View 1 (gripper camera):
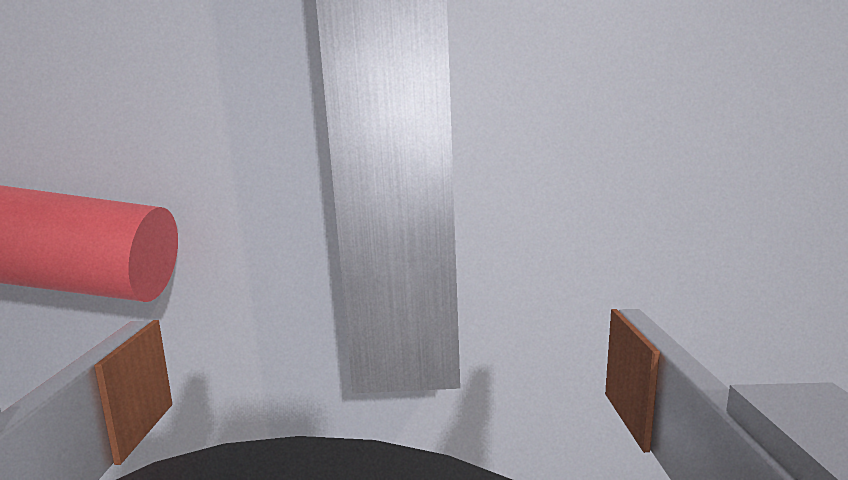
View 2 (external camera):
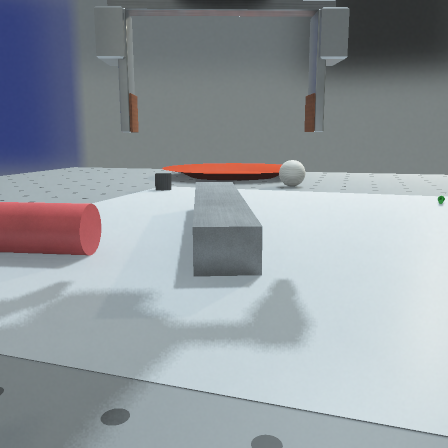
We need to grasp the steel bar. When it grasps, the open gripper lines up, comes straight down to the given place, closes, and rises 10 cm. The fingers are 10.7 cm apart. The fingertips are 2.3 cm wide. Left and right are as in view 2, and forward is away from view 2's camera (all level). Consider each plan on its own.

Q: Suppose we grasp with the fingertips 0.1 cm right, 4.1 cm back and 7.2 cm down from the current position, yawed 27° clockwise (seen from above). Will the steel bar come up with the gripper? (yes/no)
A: no

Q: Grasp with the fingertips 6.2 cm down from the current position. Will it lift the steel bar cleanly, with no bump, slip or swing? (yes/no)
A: no
